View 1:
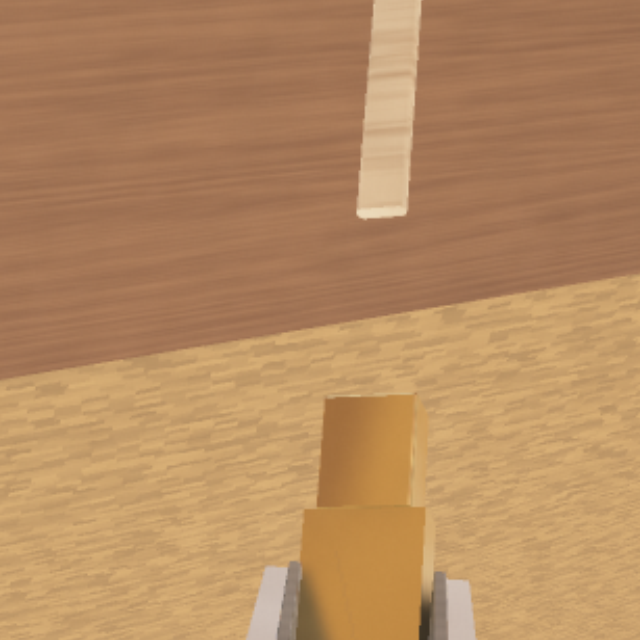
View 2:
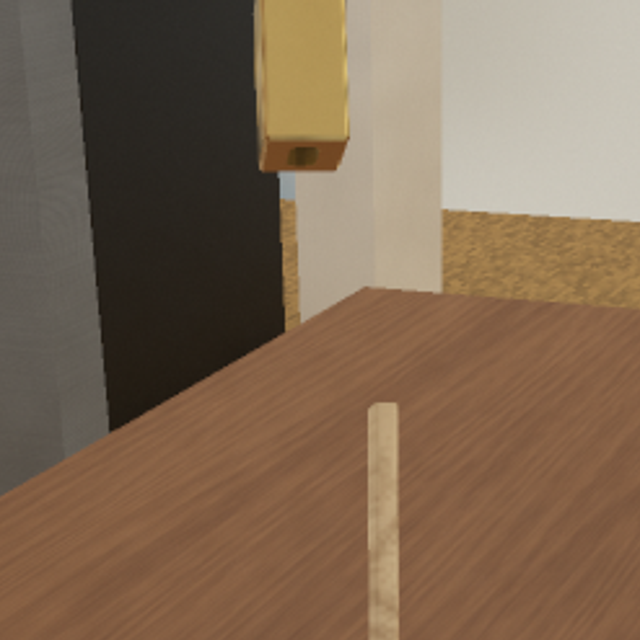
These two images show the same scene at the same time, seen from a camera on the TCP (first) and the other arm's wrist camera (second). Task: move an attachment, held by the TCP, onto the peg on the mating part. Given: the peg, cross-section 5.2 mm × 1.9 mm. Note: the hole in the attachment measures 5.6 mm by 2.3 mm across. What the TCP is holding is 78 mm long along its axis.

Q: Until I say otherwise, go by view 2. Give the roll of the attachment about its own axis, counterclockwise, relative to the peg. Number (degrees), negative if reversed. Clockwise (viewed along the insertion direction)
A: -1
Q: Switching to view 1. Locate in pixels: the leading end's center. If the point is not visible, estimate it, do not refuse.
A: [377, 405]
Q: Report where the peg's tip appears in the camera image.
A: [381, 212]
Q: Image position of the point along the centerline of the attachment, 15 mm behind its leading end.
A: [368, 544]
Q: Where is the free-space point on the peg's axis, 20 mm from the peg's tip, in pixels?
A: [368, 388]
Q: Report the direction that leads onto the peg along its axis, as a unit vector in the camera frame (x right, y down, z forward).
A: [0.07, -0.95, 0.31]
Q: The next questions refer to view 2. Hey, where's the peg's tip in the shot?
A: [382, 406]
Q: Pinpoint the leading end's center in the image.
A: [302, 156]
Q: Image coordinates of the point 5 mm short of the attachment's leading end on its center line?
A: [300, 89]
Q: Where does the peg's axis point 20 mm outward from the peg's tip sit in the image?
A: [381, 143]
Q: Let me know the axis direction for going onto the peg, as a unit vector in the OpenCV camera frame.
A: [0.01, 1.00, 0.08]
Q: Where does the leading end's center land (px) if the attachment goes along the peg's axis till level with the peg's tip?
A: [305, 407]
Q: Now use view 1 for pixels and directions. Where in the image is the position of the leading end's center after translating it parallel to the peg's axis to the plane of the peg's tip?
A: [389, 243]
